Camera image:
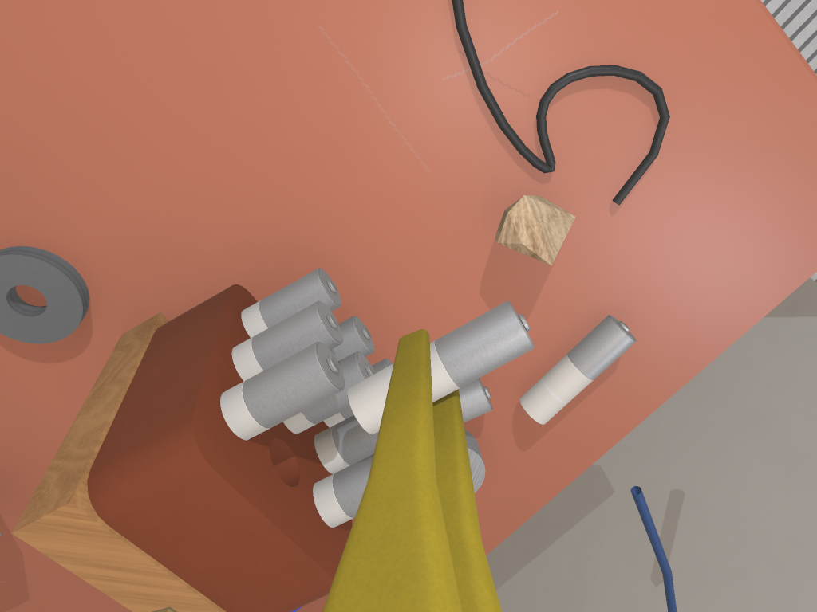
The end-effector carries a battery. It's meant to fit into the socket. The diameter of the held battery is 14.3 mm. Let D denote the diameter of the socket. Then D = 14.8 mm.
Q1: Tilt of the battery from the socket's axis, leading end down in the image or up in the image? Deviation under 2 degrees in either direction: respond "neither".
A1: neither
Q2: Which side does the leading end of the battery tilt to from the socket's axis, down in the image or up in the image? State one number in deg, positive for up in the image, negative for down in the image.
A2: -1
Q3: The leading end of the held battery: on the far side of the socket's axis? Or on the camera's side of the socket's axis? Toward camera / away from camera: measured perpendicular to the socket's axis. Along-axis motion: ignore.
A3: Camera's side
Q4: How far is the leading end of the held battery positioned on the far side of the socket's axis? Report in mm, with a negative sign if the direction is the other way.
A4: -2.3
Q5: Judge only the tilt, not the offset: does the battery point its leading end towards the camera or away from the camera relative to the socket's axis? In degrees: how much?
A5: 1 degree away
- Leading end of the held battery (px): (360, 411)
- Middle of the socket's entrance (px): (285, 462)
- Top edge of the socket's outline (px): (274, 438)
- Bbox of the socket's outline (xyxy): [269, 438, 300, 487]
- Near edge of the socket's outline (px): (274, 468)
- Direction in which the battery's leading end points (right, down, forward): [-0.86, 0.49, 0.16]
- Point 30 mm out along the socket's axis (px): (376, 416)
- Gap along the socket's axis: 27.3 mm
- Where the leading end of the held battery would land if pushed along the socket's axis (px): (277, 453)
